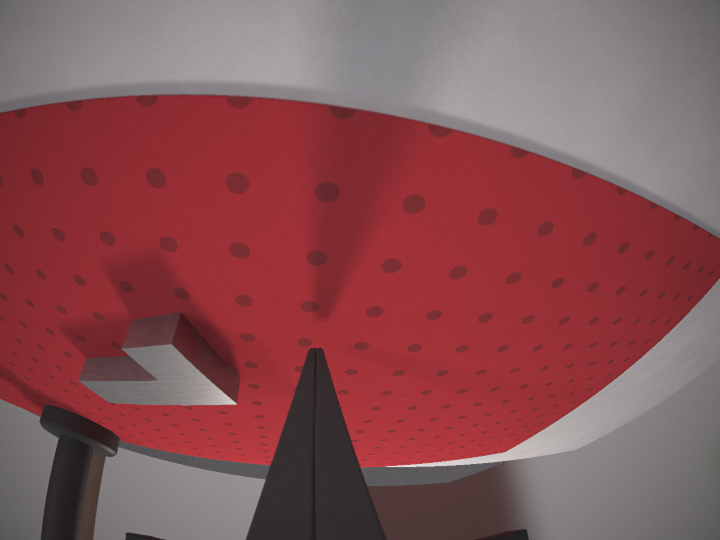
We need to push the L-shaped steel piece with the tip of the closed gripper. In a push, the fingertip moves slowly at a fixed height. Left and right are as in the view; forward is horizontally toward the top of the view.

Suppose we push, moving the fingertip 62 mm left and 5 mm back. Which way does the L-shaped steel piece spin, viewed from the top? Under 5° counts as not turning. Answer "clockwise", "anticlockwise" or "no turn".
anticlockwise

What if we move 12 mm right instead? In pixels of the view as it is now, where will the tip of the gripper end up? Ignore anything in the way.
(348, 349)
